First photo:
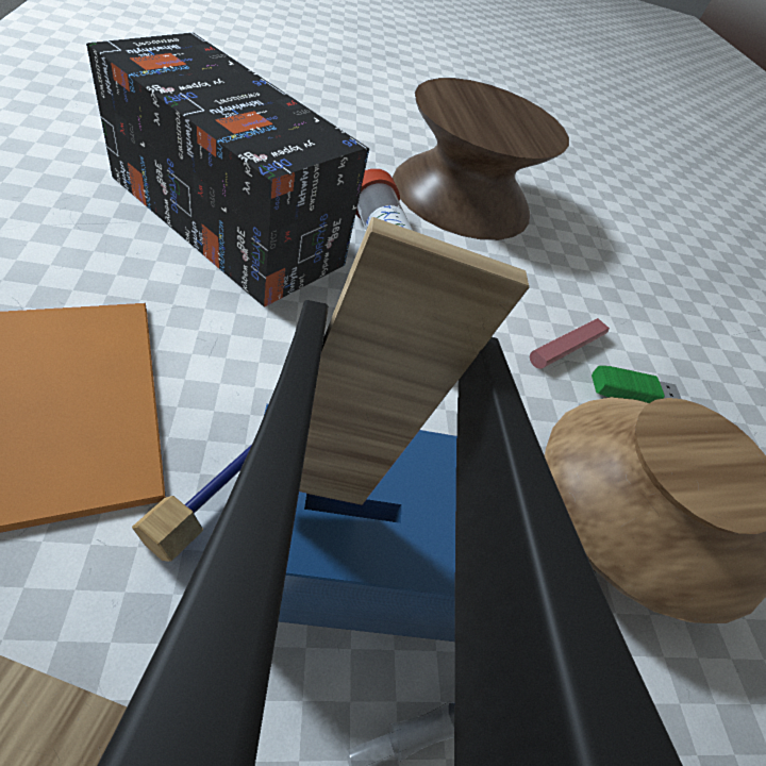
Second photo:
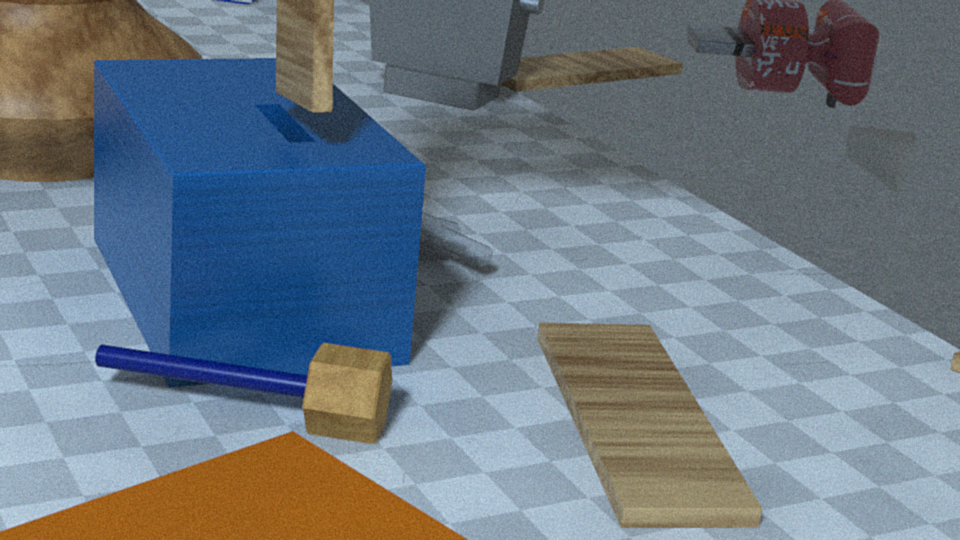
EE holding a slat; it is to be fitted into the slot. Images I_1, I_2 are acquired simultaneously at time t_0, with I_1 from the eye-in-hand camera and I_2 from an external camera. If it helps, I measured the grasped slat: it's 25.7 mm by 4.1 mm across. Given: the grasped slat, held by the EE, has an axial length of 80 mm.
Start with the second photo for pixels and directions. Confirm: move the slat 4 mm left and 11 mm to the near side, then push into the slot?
Not yet. That move goes the wrong way. Swing the slat's rear end 2° right and 7° to the near side, pivoting on its tip. Move the slat 4 mm left and 11 mm to the far side. Then slide it straight in.
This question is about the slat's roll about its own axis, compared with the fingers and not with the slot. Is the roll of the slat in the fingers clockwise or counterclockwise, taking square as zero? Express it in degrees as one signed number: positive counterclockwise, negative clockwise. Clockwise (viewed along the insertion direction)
0
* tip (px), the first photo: [316, 488]
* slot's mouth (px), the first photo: [354, 506]
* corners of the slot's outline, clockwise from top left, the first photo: [307, 490], [401, 504], [401, 523], [304, 509]
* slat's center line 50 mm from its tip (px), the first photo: [382, 375]
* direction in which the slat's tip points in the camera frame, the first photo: [-0.34, 0.59, 0.74]
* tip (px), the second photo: [303, 102]
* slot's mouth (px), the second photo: [284, 122]
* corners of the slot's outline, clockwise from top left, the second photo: [253, 104], [279, 104], [316, 141], [289, 142]
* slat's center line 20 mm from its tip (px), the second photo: [304, 3]
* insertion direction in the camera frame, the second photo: [-0.09, 0.93, 0.37]
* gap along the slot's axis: 8 mm
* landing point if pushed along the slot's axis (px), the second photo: [301, 139]
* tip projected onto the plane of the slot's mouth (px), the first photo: [312, 501]
